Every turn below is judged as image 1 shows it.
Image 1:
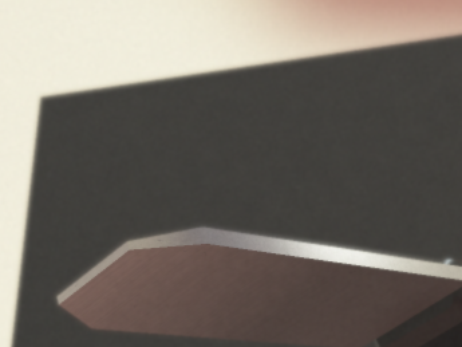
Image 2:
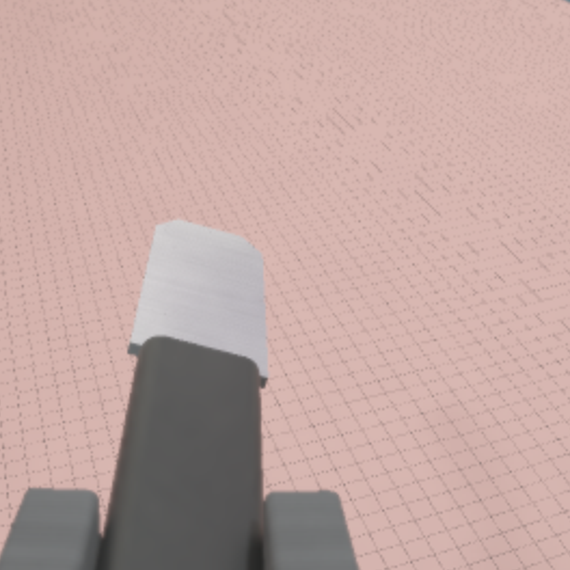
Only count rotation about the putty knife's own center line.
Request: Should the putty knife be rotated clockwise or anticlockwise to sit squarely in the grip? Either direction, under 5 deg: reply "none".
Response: Clockwise
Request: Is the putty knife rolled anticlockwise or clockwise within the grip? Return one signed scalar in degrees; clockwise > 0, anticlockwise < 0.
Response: -16
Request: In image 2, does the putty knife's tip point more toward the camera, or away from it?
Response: Away
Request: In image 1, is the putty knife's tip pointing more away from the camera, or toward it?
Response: Toward
